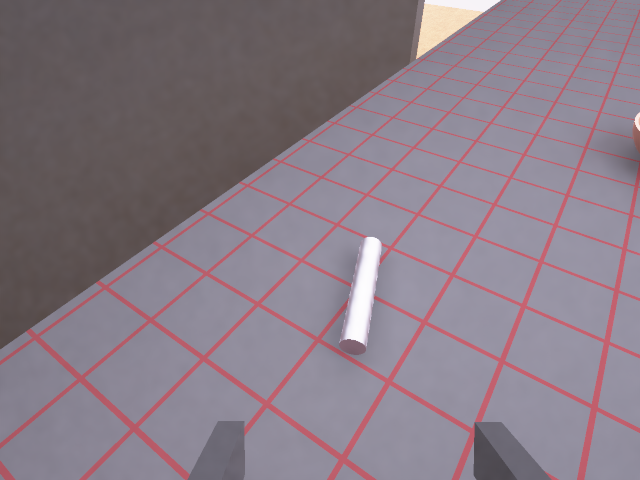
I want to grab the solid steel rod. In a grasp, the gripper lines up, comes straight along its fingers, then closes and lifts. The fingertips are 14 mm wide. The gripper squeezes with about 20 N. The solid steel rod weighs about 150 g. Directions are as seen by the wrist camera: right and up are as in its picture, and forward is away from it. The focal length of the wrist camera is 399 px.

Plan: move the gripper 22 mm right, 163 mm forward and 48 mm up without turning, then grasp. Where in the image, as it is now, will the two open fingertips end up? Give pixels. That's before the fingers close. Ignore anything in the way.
[323, 250] and [412, 250]

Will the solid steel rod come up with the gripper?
No.

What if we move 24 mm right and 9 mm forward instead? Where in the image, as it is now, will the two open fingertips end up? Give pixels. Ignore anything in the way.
[334, 429] and [544, 430]

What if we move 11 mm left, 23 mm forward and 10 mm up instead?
[223, 377] and [409, 377]
